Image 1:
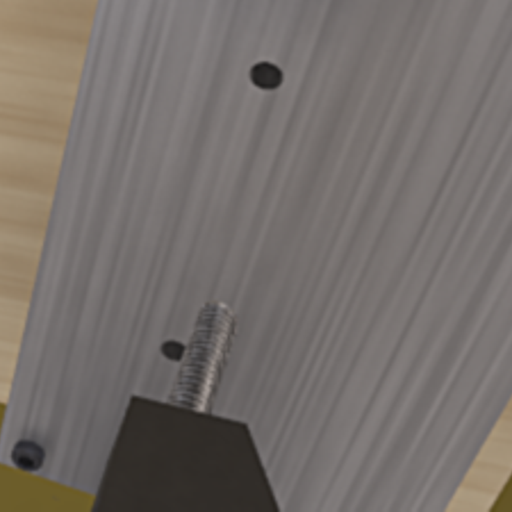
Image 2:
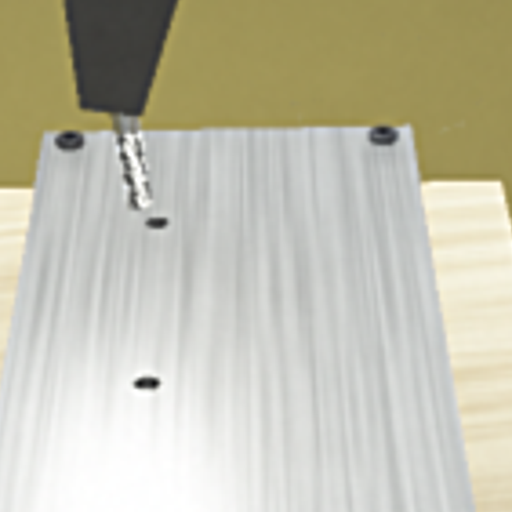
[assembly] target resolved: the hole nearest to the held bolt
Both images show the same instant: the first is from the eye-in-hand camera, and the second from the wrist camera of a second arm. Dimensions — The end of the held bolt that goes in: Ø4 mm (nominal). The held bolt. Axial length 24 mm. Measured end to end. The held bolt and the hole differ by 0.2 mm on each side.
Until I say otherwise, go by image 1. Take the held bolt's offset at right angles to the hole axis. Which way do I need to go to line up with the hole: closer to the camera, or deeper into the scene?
Closer to the camera.
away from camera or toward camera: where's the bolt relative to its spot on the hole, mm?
away from camera, 3.2 mm
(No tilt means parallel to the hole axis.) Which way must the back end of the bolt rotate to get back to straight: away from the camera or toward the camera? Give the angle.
Away from the camera, 4°
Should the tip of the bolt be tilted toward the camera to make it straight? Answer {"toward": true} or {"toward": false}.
{"toward": true}
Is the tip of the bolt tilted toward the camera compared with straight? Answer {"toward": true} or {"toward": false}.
{"toward": false}
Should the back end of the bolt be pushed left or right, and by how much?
Right, 6°
